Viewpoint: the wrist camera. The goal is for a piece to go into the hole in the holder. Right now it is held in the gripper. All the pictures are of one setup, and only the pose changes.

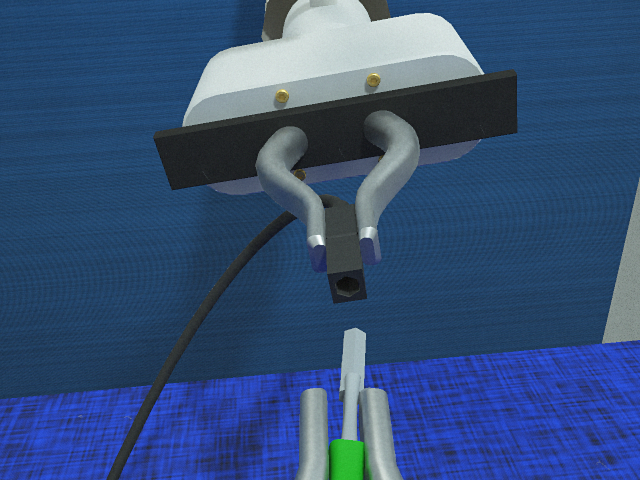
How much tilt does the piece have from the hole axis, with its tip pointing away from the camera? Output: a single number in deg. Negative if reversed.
-1

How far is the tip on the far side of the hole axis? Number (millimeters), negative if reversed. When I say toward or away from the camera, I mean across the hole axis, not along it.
-1.5

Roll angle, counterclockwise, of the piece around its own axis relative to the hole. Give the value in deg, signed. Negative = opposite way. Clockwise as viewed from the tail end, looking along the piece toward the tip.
-14
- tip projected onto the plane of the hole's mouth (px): [350, 281]
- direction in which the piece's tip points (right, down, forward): [0.09, -0.57, 0.82]

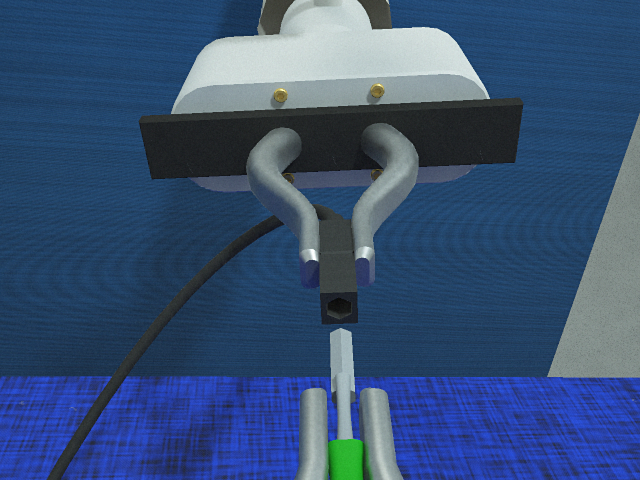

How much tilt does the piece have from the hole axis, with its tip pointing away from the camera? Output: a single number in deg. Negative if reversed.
0

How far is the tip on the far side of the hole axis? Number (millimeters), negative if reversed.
0.0

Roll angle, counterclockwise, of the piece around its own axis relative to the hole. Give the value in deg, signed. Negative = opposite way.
0
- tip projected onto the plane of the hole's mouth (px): [339, 308]
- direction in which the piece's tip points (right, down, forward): [0.00, -0.56, 0.83]

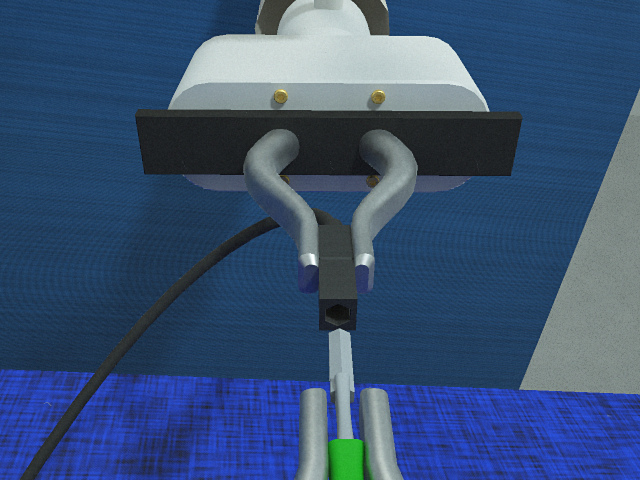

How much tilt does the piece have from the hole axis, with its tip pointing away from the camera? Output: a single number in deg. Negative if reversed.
0

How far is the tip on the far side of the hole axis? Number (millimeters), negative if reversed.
0.0

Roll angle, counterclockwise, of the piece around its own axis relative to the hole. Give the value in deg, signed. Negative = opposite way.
0
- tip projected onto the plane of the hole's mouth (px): [338, 315]
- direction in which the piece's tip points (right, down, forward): [-0.01, -0.55, 0.83]

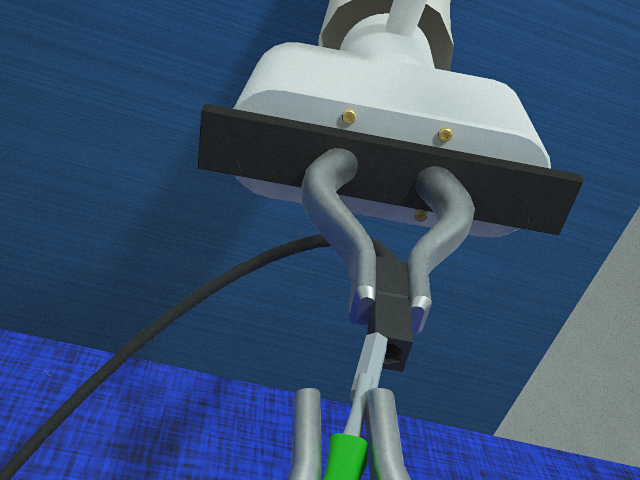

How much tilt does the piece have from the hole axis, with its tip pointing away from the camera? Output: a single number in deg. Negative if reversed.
2

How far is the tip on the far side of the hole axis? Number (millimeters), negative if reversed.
-6.0

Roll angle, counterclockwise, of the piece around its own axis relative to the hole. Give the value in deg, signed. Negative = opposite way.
9
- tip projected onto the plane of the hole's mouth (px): [376, 334]
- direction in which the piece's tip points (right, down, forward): [0.24, -0.51, 0.83]

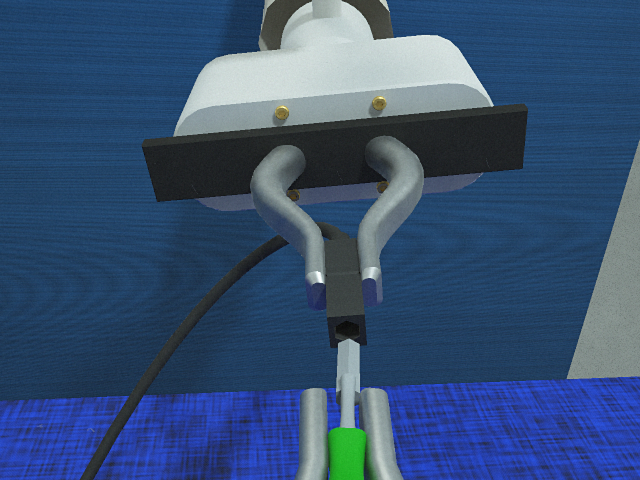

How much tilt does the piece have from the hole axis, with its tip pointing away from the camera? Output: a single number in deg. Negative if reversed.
9

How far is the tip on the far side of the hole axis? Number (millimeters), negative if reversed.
0.0

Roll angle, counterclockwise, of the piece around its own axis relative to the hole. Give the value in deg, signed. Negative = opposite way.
-6
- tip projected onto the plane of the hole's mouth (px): [347, 331]
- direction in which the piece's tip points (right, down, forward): [0.05, -0.41, 0.91]

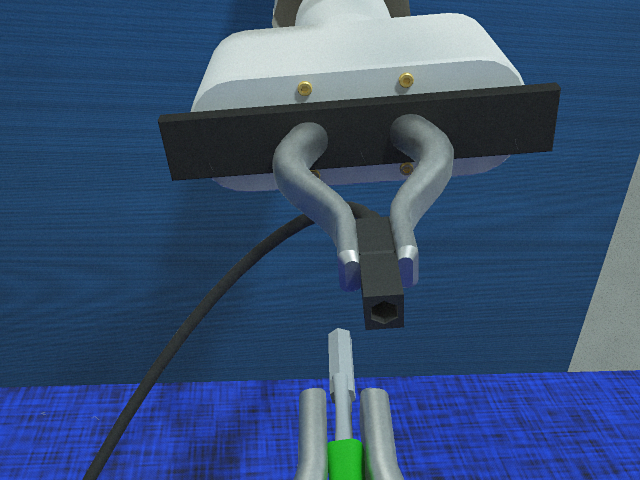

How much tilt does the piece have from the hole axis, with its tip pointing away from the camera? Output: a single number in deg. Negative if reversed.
0

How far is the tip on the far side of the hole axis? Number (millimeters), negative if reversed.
4.4

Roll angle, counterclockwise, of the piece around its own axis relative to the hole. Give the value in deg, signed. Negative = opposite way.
7
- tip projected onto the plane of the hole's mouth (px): [339, 331]
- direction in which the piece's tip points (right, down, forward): [-0.01, -0.56, 0.83]

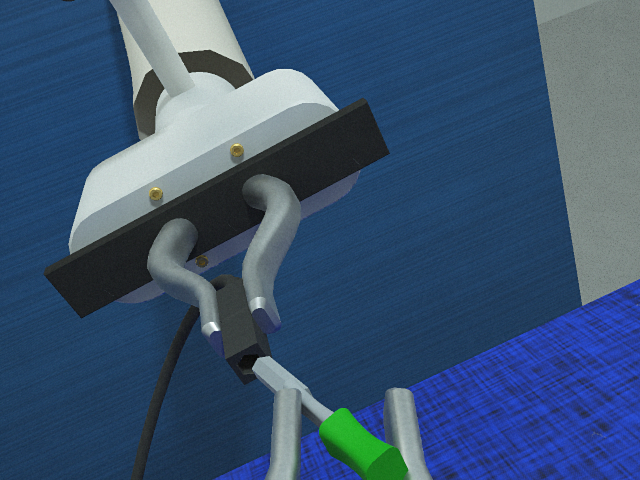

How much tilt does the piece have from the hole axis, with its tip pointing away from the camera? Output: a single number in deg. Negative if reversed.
9

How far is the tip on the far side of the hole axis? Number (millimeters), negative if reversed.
-8.3

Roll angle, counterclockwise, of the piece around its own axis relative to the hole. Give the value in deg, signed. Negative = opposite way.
-4
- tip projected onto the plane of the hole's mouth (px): [255, 335]
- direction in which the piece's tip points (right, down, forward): [-0.52, -0.22, 0.83]

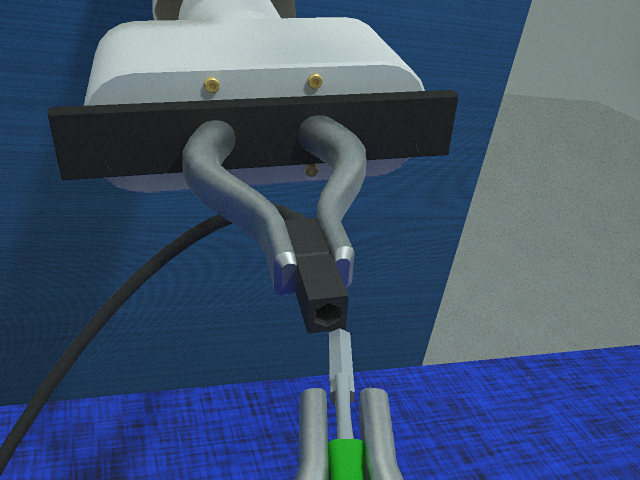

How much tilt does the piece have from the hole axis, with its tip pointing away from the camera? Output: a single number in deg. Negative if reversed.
4

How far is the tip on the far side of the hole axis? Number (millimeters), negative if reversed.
7.1

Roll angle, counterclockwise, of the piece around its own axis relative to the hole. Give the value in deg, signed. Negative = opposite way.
2
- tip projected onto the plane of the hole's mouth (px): [338, 335]
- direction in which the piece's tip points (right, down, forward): [-0.01, -0.55, 0.83]
